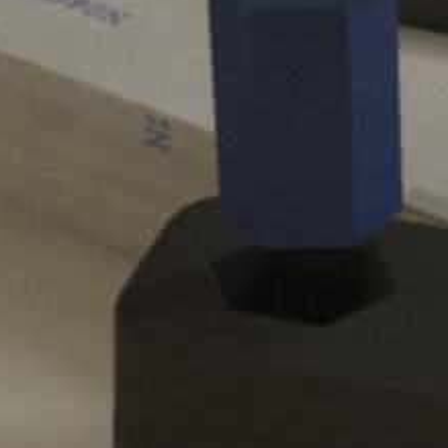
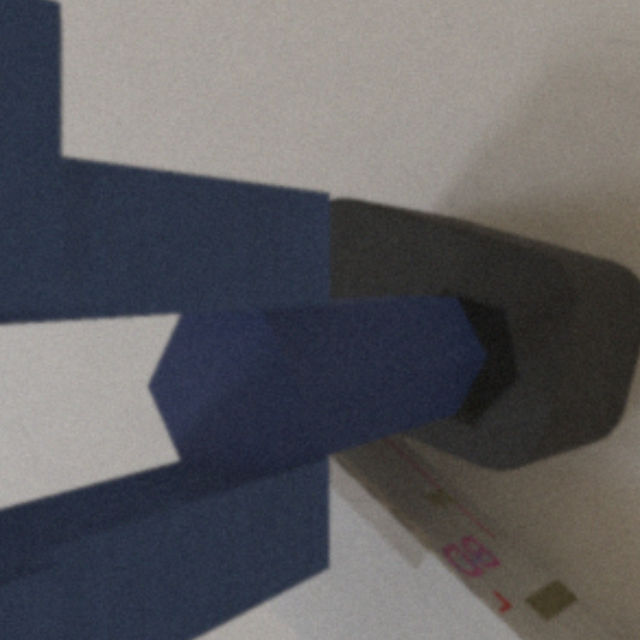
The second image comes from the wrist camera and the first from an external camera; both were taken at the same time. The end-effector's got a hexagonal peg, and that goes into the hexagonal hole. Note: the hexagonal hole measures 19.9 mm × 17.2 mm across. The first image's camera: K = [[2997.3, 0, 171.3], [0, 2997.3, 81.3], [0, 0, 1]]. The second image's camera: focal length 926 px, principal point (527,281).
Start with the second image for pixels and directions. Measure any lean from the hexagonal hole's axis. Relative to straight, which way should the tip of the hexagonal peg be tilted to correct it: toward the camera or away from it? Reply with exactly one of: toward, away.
toward
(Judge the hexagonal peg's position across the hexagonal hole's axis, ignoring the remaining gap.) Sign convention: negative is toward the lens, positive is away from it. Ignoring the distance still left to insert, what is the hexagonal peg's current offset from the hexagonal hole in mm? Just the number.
1
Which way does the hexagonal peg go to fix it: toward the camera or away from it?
Toward the camera, 1 mm.
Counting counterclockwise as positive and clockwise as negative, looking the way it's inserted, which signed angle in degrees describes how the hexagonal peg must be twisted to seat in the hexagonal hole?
-15°
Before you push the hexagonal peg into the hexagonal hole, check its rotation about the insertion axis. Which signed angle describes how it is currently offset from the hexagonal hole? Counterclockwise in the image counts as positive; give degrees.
+15°
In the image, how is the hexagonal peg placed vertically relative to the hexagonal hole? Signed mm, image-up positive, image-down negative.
+1 mm
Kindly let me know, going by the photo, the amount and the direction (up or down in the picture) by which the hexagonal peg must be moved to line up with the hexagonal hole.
Down, 1 mm
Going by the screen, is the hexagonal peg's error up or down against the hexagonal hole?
The error is up on the screen.
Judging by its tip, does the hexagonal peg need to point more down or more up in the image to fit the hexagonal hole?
down
